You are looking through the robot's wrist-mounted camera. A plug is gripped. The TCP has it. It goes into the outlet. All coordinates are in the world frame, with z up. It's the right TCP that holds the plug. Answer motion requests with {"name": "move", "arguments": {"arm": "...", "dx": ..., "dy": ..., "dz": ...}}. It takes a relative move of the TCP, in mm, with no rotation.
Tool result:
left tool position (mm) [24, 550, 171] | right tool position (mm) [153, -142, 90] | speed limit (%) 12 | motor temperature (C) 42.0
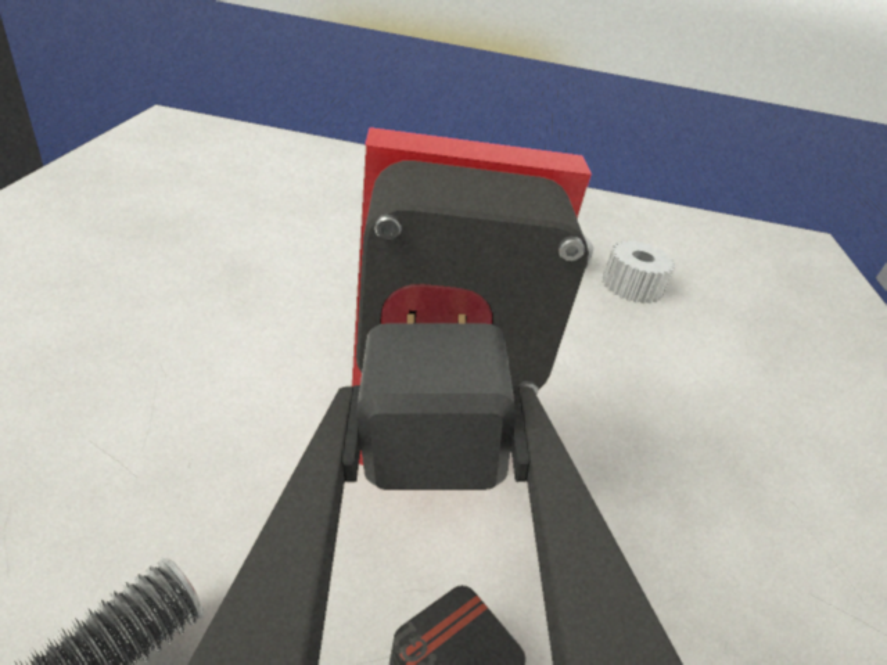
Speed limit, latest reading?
12%
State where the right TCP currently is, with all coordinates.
[153, -142, 90]
